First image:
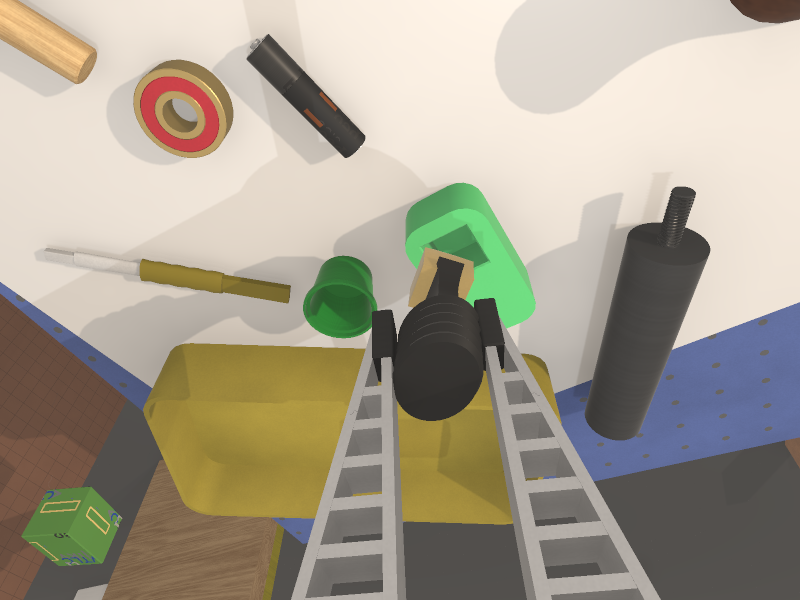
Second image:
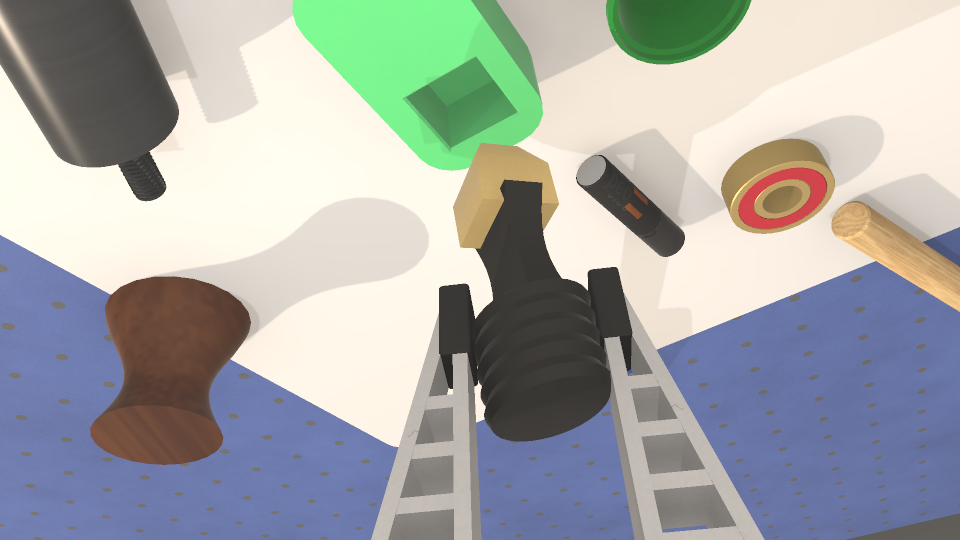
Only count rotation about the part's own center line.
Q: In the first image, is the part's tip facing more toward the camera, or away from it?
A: Away

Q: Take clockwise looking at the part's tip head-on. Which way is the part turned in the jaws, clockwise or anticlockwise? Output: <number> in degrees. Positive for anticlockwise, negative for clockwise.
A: +24

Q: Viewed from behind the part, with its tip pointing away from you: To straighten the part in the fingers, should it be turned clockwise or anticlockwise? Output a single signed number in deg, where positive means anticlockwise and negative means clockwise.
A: +24

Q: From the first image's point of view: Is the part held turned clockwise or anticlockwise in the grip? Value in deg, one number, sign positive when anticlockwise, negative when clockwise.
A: -24
